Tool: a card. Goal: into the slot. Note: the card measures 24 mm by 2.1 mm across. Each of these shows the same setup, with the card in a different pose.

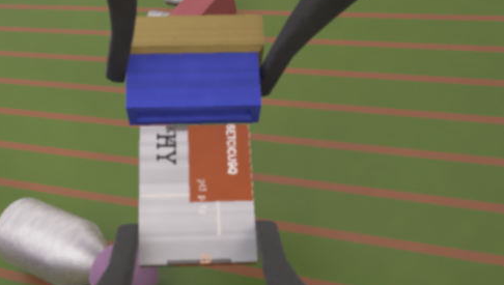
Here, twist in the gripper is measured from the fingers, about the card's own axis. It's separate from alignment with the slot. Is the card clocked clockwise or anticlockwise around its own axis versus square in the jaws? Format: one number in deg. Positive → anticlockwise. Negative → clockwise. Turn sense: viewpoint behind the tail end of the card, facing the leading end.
0

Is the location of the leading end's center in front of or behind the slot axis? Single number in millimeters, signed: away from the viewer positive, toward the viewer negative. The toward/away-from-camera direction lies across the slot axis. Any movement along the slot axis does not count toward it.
0.3

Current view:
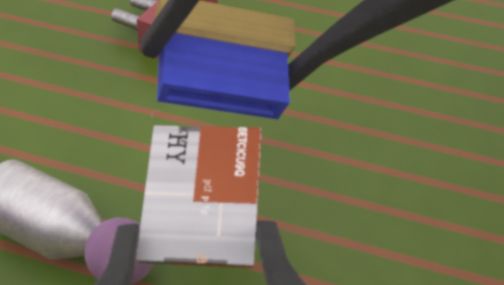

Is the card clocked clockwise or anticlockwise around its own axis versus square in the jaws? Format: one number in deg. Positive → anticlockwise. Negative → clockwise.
6

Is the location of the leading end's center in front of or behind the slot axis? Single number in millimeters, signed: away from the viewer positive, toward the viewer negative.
-1.0
